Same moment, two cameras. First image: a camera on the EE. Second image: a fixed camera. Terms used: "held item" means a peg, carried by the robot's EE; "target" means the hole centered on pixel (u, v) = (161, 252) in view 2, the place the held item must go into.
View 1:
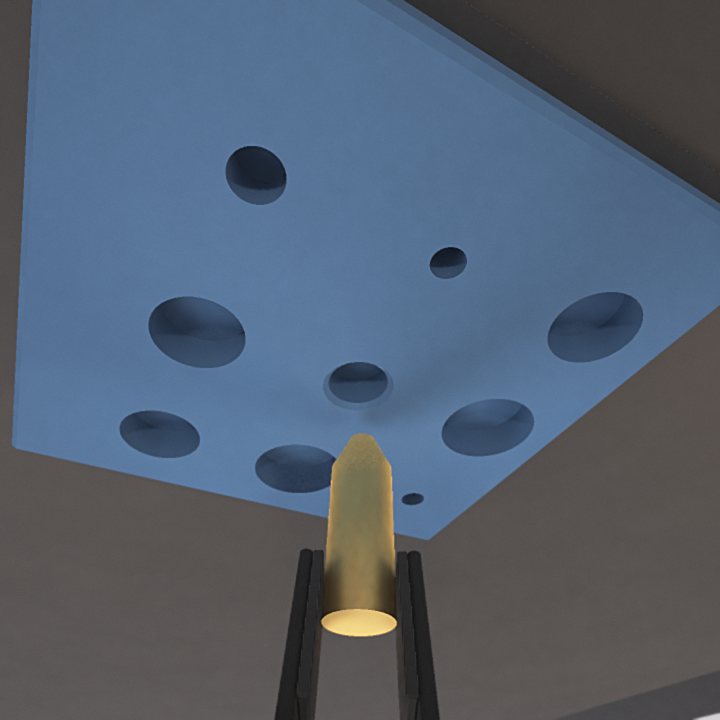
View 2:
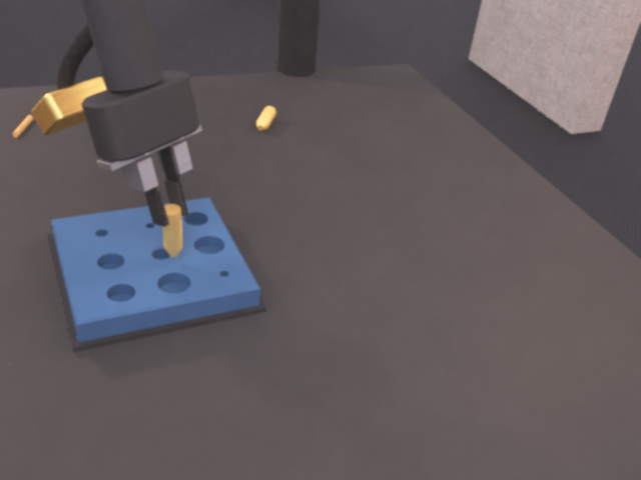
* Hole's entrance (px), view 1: (358, 387)
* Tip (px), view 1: (362, 441)
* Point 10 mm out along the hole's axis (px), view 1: (359, 416)
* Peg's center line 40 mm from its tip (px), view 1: (359, 591)
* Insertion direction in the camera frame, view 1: [-0.03, -0.68, 0.73]
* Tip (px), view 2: (174, 254)
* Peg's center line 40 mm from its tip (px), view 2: (171, 215)
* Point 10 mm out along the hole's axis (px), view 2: (161, 243)
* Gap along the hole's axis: 6.2 mm
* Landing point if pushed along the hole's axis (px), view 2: (174, 260)
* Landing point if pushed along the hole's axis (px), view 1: (361, 423)
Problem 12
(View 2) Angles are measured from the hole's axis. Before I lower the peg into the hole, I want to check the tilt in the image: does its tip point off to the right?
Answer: Yes
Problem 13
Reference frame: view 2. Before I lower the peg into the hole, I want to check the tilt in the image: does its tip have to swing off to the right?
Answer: No
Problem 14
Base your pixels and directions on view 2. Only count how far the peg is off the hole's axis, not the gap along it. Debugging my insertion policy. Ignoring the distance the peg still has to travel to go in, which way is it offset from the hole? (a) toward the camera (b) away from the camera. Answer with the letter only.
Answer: a
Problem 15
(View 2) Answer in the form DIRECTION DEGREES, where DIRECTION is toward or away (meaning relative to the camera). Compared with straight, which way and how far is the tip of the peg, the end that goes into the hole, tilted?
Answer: away 2
